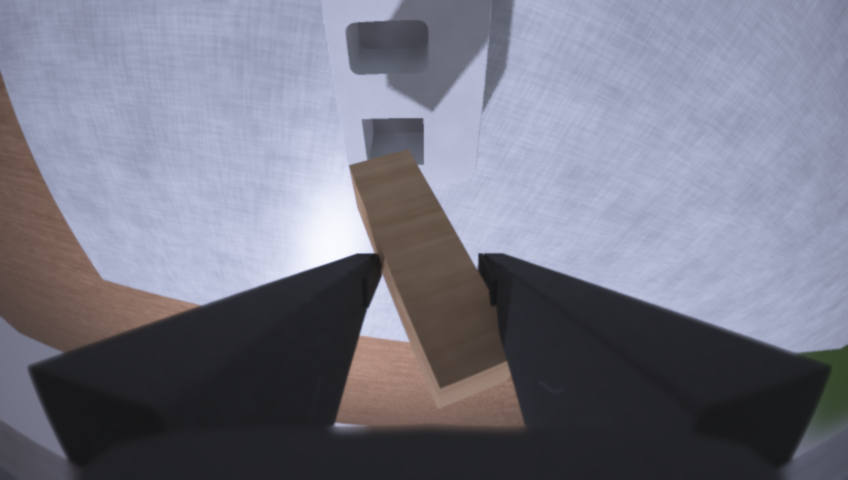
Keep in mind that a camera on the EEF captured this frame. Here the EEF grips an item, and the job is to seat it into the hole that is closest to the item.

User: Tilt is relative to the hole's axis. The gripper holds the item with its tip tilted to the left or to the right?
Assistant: The tip is tilted to the left.

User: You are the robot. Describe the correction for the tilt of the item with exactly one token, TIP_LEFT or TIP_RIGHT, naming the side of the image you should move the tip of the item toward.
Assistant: TIP_RIGHT

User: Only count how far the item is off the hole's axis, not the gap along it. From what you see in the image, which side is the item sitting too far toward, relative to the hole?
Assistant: The left
